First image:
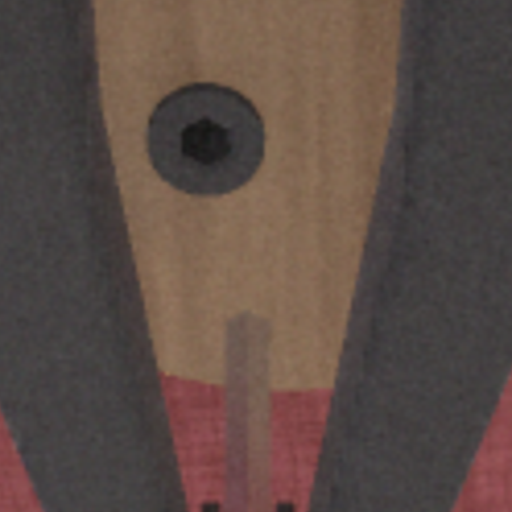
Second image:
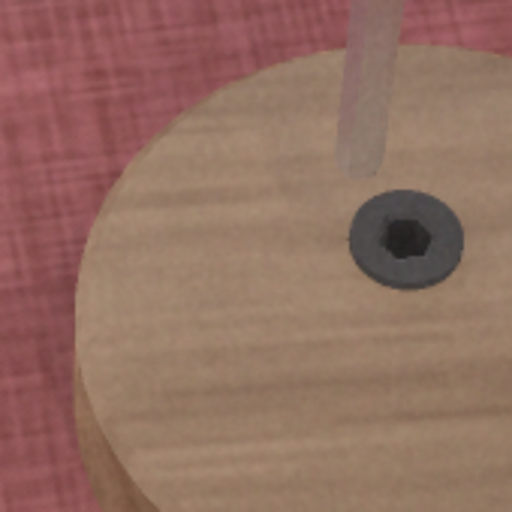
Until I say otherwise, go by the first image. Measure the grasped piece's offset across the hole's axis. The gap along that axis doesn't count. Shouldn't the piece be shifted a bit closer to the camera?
Yes
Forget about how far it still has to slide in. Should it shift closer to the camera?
Yes
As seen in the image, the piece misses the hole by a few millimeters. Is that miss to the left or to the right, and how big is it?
To the right, 5.1 mm
